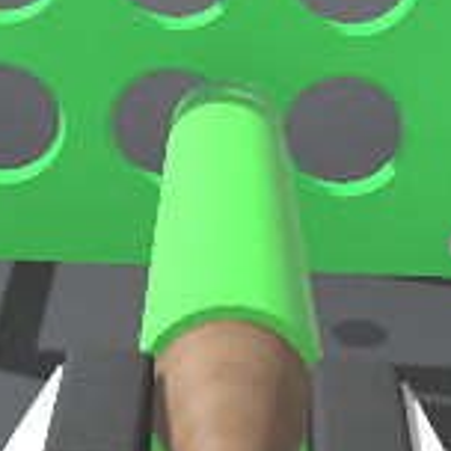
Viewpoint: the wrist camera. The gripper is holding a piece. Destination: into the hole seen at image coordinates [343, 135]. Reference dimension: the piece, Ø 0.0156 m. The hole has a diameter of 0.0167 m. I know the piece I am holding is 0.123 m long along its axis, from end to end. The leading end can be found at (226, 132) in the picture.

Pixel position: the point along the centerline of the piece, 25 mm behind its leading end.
(227, 179)
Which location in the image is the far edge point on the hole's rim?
(345, 190)
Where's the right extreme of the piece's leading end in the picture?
(276, 130)
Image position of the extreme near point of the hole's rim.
(341, 79)
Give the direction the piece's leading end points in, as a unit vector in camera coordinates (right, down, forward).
[0.01, -0.13, 0.99]
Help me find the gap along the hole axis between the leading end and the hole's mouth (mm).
3.1
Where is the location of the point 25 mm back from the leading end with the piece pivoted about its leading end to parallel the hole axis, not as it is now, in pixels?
(223, 213)
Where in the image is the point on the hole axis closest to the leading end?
(344, 144)
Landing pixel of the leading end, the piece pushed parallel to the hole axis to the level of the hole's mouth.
(227, 124)
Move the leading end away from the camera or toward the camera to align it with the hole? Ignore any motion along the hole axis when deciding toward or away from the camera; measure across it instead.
Away
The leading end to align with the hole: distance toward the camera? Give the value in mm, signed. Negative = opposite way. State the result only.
-2.4
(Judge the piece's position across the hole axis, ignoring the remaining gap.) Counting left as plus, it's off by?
16.1 mm
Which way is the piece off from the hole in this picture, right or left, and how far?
Left, 16.1 mm
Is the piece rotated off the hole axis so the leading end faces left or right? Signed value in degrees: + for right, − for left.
-2
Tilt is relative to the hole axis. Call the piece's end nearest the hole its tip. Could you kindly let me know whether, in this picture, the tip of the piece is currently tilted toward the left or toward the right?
The tip is tilted toward the left.
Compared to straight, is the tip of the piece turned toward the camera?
No
